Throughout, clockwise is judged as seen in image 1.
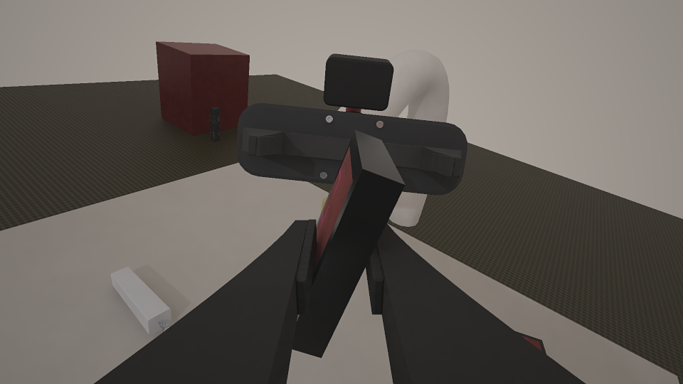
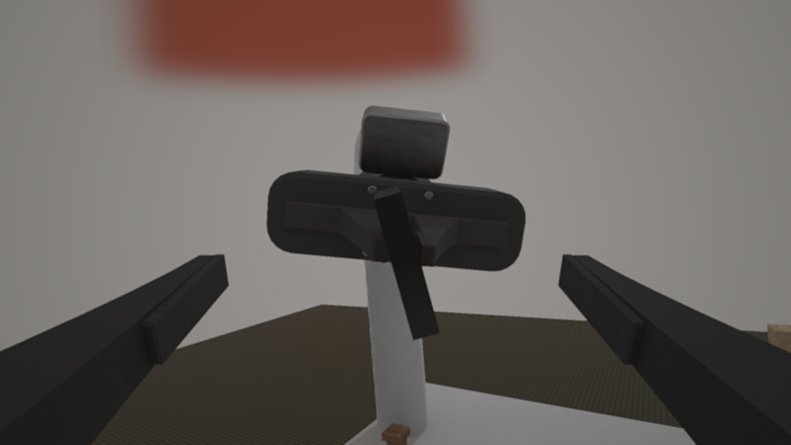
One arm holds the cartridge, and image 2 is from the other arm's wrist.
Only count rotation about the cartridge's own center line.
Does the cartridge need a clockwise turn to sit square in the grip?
no
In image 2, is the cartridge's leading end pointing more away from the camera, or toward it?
toward
